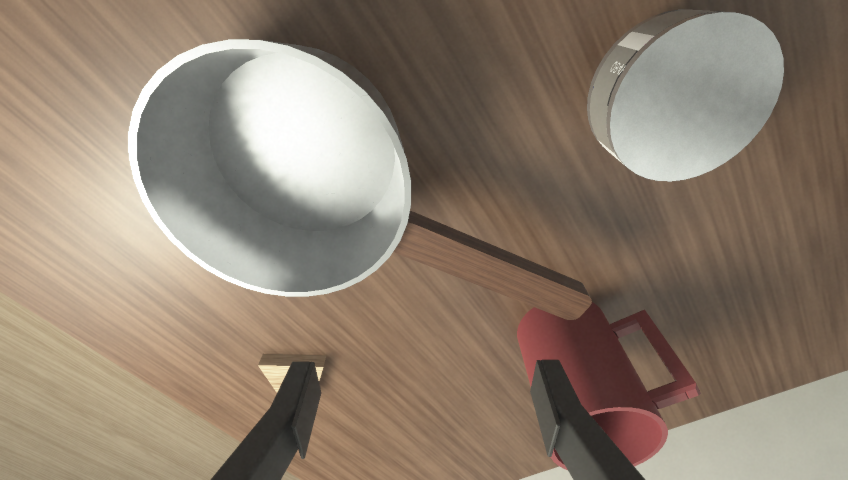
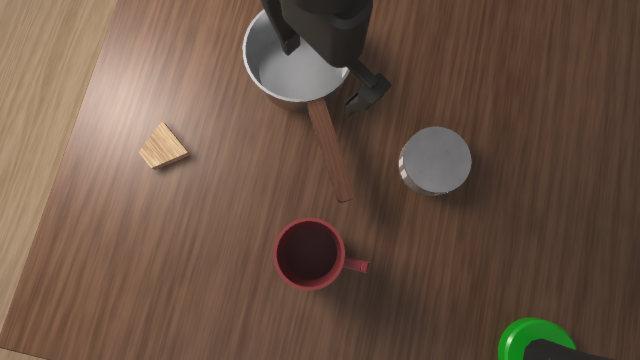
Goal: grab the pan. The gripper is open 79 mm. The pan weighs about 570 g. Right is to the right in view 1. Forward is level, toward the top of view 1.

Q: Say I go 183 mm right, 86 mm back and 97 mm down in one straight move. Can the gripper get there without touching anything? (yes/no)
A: no
